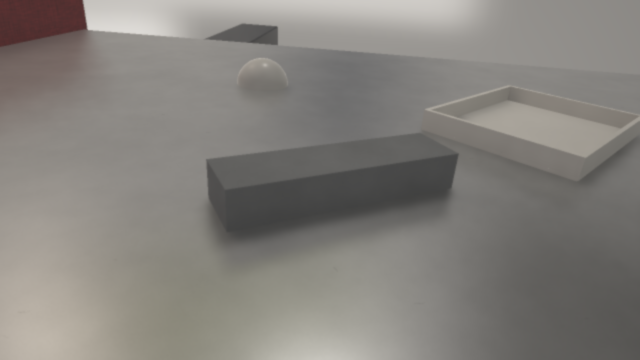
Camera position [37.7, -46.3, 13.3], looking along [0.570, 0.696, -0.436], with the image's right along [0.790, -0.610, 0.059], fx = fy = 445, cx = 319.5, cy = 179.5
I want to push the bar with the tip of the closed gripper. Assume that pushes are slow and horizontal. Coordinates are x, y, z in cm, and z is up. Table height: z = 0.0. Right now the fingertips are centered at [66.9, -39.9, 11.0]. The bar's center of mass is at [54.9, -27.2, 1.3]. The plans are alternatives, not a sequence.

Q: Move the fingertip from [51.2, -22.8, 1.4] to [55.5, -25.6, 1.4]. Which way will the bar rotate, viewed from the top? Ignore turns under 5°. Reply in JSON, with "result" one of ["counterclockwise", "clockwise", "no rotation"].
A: {"result": "no rotation"}

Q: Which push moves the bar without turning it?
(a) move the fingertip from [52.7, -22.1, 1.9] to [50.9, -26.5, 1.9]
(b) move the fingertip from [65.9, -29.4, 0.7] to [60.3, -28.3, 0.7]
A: (b)

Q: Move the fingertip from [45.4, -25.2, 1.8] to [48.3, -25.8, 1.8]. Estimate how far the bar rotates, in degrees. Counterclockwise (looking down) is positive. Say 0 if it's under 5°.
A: 0

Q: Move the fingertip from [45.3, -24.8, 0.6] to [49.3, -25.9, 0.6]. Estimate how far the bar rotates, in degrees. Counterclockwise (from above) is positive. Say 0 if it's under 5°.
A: 0

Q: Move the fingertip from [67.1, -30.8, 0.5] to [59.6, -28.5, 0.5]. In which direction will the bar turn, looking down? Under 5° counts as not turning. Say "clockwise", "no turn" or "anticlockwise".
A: no turn

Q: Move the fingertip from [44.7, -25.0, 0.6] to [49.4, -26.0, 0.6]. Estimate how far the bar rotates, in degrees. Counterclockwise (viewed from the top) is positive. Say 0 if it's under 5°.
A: 0
